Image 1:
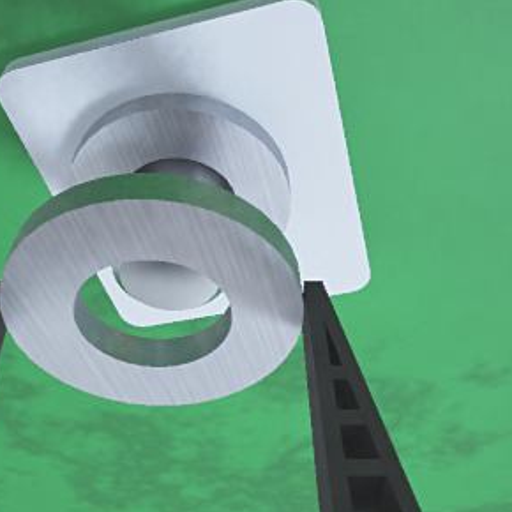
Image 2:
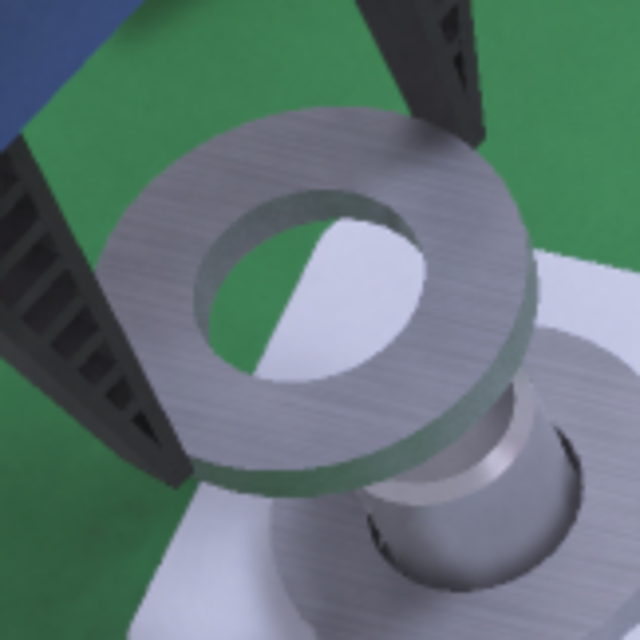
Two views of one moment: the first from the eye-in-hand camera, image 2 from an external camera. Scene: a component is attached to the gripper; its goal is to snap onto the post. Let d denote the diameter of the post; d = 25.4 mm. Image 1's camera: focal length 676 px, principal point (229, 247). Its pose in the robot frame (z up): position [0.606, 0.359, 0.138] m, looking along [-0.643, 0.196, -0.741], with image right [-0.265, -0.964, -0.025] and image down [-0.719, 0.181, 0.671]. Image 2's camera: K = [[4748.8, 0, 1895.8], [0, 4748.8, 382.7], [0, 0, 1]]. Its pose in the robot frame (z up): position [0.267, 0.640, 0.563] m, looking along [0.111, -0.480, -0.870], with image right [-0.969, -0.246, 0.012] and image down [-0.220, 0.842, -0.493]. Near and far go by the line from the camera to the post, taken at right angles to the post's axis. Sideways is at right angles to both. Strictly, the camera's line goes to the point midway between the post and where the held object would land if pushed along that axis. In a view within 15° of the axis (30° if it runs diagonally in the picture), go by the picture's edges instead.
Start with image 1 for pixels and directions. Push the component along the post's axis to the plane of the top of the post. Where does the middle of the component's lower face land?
(164, 236)
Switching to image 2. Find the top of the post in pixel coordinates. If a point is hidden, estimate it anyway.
(429, 409)
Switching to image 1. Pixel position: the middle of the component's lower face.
(156, 289)
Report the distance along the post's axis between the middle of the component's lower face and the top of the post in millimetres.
14.8 mm
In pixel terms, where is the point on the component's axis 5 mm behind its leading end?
(154, 309)
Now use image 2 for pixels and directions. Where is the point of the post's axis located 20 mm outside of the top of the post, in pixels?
(387, 329)
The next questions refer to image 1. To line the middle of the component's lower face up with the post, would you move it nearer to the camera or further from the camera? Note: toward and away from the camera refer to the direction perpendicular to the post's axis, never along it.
further
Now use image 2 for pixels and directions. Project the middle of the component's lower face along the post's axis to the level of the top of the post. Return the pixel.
(355, 373)
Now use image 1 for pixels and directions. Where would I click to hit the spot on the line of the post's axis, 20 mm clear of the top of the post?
(160, 351)
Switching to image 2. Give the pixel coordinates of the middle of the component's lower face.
(323, 314)
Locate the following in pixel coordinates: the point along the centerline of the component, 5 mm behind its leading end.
(313, 292)
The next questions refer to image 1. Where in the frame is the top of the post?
(169, 276)
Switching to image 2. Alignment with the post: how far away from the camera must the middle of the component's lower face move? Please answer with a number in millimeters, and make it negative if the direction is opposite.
-9.8
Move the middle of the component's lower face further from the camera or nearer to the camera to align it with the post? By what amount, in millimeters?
nearer, 9.8 mm
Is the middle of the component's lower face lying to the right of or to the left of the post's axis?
left
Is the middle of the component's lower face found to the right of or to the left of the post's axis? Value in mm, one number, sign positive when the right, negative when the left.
-5.9
